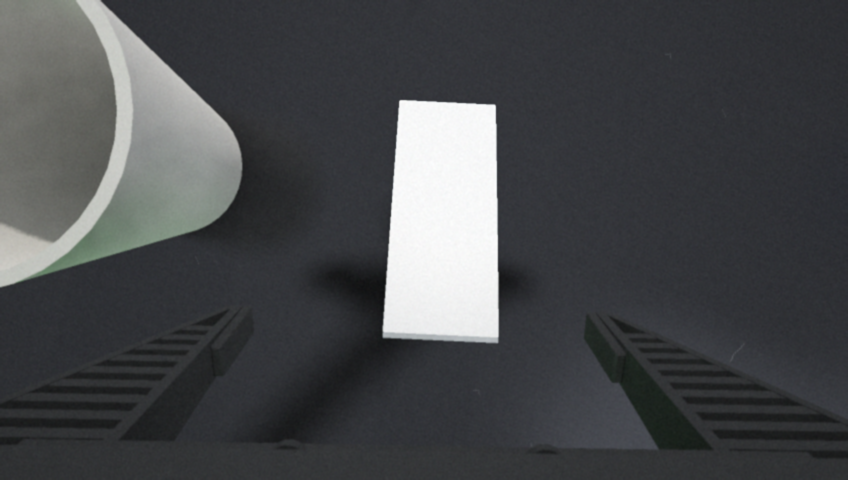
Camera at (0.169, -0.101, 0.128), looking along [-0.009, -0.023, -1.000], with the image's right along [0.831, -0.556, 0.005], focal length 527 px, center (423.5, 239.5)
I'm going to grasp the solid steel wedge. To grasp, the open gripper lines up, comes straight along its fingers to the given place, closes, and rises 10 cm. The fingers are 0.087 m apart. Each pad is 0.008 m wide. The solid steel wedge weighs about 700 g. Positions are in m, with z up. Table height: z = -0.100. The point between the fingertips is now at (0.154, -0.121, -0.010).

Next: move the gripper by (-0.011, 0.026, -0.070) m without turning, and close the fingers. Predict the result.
A finger hits the solid steel wedge on the way in.

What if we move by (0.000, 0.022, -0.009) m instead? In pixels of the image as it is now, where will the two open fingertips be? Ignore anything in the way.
(219, 247) and (531, 253)

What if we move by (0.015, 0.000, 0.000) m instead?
(300, 287) and (631, 293)

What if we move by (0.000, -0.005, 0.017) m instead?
(240, 349) and (619, 355)
